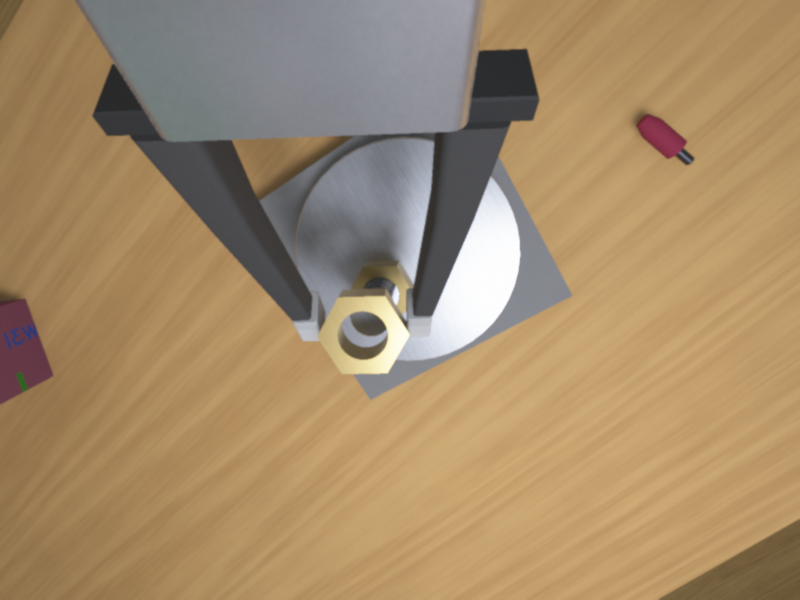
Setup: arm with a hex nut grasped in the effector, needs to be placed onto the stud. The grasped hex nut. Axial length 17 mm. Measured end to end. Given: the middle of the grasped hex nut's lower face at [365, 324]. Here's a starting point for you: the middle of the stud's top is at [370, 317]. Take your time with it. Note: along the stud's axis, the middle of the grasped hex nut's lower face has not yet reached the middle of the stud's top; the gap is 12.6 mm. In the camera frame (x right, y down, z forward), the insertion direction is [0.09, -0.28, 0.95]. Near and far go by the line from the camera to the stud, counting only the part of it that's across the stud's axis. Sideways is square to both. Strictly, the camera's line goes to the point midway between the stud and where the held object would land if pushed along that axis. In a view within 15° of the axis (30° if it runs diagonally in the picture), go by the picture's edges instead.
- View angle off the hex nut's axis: 16°
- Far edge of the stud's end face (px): [362, 334]
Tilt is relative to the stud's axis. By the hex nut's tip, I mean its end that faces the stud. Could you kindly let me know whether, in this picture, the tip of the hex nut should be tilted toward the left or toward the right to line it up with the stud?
The tip should be tilted toward the right.
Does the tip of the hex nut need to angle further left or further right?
Further right
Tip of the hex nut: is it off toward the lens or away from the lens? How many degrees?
Away from the lens, 6°
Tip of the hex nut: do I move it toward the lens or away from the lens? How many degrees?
Toward the lens, 6°
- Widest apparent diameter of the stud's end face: 39 px
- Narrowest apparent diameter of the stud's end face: 36 px
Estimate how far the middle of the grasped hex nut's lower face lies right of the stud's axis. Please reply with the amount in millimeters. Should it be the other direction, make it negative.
0
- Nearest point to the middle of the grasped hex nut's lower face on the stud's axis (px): [366, 326]
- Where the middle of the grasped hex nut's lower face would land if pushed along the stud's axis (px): [370, 315]
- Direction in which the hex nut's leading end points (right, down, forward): [0.00, -0.22, 0.98]
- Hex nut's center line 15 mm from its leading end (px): [363, 334]
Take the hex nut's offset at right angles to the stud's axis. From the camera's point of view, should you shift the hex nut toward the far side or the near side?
The far side
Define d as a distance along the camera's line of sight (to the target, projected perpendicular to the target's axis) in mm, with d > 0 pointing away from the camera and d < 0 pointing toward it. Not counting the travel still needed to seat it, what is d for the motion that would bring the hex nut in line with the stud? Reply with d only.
1
